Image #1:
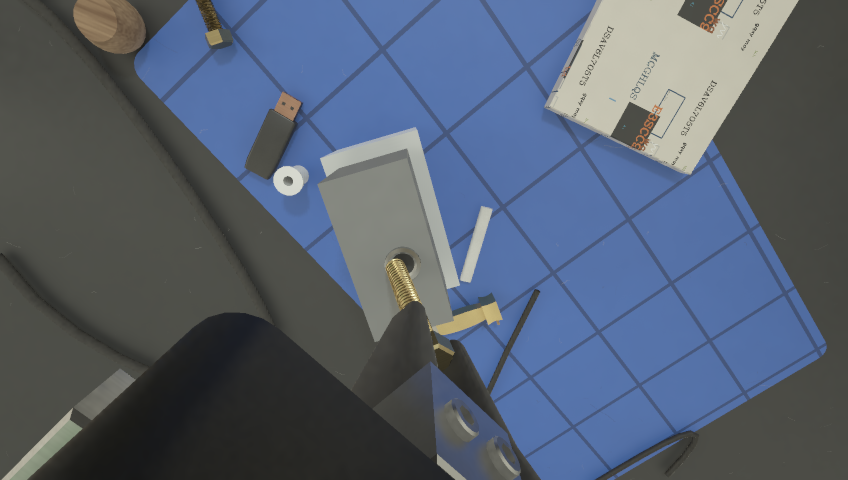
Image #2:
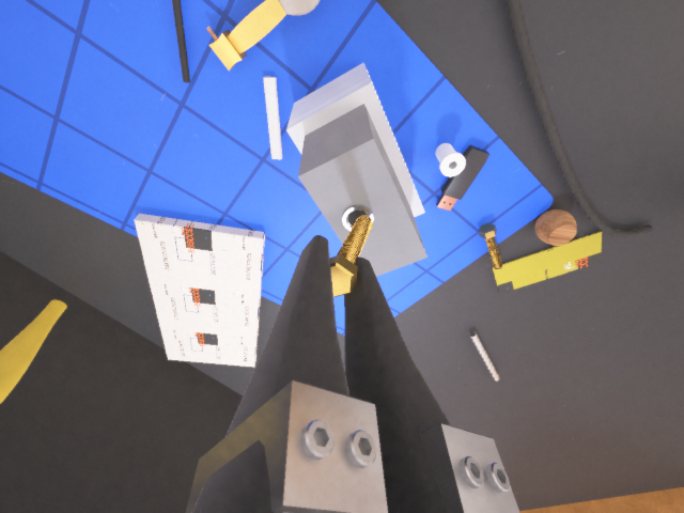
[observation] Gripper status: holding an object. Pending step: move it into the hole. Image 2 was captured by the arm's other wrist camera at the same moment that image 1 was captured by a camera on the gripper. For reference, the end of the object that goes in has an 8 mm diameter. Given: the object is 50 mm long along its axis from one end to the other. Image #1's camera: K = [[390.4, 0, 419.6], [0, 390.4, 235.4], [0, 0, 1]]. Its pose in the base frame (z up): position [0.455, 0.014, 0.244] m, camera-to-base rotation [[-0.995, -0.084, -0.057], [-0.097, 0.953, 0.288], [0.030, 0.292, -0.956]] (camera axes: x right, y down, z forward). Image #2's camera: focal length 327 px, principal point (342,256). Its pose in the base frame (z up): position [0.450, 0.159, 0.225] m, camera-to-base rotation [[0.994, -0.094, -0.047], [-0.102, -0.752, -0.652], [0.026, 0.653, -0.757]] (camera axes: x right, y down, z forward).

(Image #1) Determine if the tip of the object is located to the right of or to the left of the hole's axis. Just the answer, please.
Left

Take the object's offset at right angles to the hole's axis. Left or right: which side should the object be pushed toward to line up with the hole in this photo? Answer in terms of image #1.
right

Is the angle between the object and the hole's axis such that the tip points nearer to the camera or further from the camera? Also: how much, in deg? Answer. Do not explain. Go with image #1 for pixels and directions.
Nearer, 13°

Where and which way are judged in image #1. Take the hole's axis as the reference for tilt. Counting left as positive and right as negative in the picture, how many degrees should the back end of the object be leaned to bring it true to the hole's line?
15°

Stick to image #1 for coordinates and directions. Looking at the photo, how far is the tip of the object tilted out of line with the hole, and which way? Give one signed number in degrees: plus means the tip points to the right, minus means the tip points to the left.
-15°
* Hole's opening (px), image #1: (402,265)
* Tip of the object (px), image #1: (395,266)
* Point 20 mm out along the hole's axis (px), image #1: (401,285)
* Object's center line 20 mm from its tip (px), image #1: (407,298)
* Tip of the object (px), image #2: (364,222)
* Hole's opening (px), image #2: (357,219)
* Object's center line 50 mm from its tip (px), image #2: (334,281)
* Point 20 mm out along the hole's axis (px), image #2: (360,246)
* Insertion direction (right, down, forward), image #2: [-0.03, -0.65, 0.76]
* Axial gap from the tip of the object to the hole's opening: 2.6 mm
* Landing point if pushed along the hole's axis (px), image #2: (364,219)
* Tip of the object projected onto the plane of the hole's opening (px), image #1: (395,264)
